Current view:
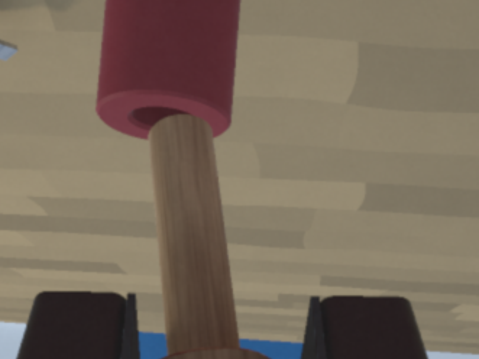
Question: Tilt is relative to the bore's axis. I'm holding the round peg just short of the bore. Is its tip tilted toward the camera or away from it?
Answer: Away from the camera.

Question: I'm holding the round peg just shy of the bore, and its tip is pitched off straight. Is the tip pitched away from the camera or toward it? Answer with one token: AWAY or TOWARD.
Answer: AWAY

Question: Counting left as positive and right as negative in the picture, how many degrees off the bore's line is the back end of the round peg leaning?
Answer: -8°

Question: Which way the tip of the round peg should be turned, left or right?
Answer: It should be turned to the right.

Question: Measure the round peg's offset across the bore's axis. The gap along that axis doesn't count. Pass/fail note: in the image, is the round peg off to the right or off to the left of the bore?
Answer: Off to the right

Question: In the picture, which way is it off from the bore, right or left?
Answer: right

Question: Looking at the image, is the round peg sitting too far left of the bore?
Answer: No

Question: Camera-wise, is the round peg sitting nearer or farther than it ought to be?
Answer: nearer
